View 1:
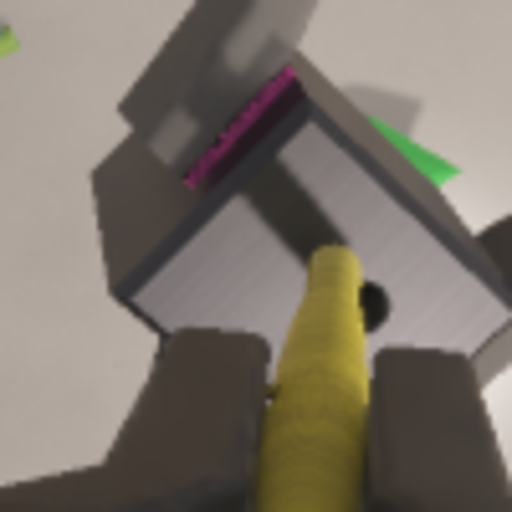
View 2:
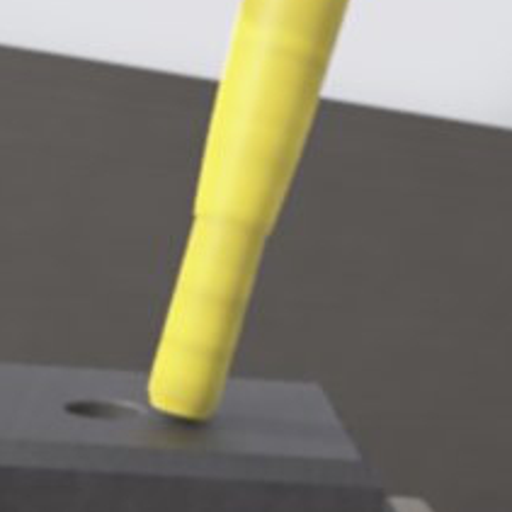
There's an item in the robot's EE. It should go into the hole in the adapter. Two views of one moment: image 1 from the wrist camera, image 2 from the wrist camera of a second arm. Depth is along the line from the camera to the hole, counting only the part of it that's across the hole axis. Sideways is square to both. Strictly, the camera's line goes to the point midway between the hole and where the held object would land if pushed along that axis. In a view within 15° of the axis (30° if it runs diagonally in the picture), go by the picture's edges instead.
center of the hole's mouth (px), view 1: (360, 308)
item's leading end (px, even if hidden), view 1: (334, 266)
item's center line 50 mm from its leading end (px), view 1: (312, 451)
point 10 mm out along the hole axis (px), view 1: (378, 344)
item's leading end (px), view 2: (179, 411)
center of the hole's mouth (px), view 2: (104, 409)
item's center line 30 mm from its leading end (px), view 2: (276, 67)
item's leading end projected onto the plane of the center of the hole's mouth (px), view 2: (178, 418)
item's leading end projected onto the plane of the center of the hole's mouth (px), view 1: (333, 264)

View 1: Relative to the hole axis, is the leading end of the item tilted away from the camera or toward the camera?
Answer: away

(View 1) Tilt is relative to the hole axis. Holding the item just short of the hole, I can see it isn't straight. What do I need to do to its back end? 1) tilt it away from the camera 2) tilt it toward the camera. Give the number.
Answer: 1

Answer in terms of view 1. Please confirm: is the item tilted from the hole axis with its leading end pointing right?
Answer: yes

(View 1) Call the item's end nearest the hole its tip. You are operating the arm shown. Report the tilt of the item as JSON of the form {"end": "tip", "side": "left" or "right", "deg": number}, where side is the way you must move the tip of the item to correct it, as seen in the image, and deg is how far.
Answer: {"end": "tip", "side": "left", "deg": 10}

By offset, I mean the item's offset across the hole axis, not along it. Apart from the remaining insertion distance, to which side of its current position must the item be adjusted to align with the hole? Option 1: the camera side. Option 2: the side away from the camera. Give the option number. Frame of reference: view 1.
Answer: 2

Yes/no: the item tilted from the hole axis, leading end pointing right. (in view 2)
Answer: no

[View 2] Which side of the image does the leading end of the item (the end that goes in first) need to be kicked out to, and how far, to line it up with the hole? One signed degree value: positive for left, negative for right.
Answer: -12°
